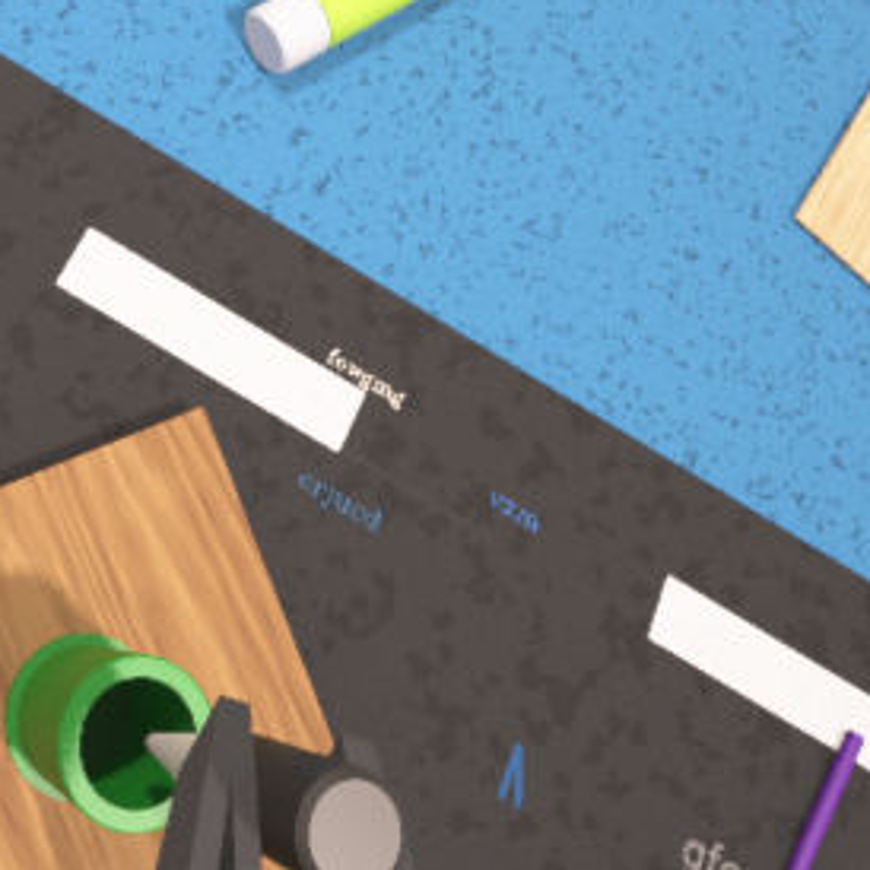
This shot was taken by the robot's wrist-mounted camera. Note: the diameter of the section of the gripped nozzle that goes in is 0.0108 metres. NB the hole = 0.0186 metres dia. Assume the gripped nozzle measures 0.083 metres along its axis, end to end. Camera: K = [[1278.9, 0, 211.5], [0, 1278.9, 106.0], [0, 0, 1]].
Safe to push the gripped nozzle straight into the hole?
Yes. It's lined up and straight, so guide it straight in.
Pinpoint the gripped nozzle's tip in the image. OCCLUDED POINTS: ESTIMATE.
(153, 742)
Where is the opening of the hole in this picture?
(138, 742)
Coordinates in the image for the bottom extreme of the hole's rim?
(137, 810)
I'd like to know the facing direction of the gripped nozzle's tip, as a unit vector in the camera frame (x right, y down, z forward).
[-0.26, 0.35, 0.90]
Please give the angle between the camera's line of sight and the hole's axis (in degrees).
14
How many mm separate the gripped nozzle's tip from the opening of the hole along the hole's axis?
Hard to tell from nearly end-on: probably 2 to 25 mm. A look from the side would help.
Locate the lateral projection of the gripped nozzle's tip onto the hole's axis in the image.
(145, 745)
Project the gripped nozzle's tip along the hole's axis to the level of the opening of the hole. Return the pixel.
(146, 739)
